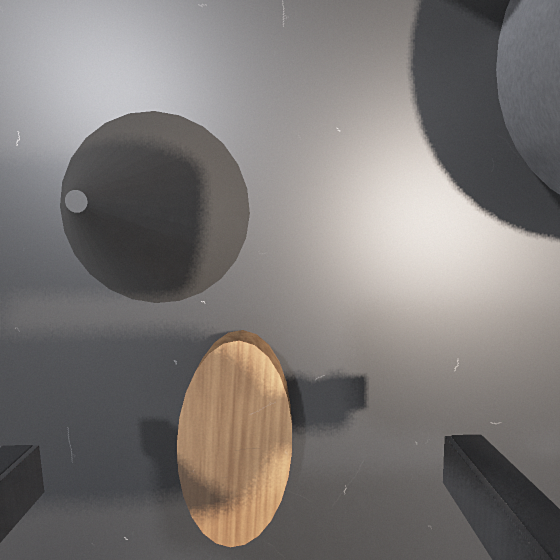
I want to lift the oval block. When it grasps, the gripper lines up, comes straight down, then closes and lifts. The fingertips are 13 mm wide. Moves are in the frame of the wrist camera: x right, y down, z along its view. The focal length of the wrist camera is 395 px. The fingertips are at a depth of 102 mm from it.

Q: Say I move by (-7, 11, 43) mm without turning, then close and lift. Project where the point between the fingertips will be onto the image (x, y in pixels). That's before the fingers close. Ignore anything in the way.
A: (235, 438)

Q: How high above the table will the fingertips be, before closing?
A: 6 mm

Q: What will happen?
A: It's held firmly, and lifts cleanly.

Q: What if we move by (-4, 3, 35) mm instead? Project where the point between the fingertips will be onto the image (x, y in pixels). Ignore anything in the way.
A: (241, 426)

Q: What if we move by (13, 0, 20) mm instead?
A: (290, 433)

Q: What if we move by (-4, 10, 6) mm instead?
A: (231, 490)

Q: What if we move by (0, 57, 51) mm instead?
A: (255, 549)
